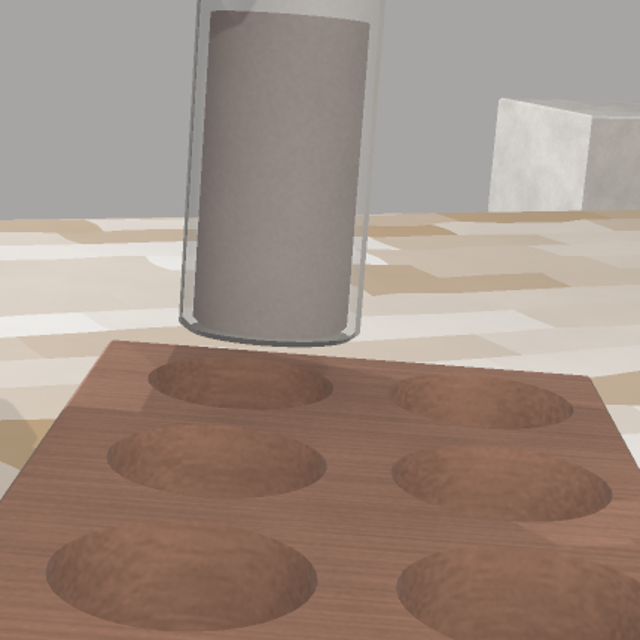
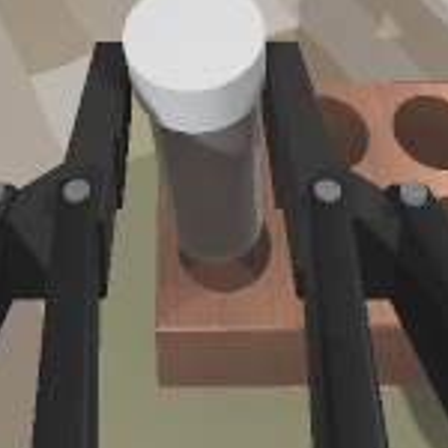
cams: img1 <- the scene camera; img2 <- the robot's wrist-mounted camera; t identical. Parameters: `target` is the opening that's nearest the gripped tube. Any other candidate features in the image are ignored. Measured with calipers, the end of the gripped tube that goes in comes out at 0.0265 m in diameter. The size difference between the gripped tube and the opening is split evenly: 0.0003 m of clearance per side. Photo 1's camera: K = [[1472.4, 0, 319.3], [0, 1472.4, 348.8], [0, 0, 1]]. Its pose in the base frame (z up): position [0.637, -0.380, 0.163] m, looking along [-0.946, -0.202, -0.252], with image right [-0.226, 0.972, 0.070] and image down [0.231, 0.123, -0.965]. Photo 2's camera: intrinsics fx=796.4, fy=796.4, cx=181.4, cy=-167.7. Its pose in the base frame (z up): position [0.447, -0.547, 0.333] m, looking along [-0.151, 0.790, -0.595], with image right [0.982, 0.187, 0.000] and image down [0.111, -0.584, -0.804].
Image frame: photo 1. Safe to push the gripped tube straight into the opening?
Not yet. Tilt the gripped tube's upper end 5 degrees toward the camera, pivoting on its tip. Shift the gripped tube 4 mm left and 2 mm toward the camera. Then slide it straight in.
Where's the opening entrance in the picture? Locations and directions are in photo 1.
(241,381)
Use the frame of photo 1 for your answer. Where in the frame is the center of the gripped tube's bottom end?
(269,332)
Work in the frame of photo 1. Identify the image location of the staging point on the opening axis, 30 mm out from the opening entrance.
(253,177)
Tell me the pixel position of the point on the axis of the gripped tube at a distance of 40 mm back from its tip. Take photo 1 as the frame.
(287,53)
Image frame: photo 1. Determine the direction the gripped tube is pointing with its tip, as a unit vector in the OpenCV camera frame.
[-0.07, 0.98, 0.17]
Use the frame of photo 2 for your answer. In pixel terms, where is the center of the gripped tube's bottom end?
(215,217)
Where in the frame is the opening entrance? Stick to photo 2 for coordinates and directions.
(223,242)
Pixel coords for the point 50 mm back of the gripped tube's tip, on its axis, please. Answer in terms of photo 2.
(203,113)
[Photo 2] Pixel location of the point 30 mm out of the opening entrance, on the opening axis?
(227,185)
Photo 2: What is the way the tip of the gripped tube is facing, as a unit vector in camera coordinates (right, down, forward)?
[0.09, 0.80, 0.59]
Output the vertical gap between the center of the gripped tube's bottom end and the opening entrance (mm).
7 mm
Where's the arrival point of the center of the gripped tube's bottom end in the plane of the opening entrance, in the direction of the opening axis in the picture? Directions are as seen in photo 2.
(215,230)
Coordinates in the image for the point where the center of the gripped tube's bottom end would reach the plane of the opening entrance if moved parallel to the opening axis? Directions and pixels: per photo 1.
(266,379)
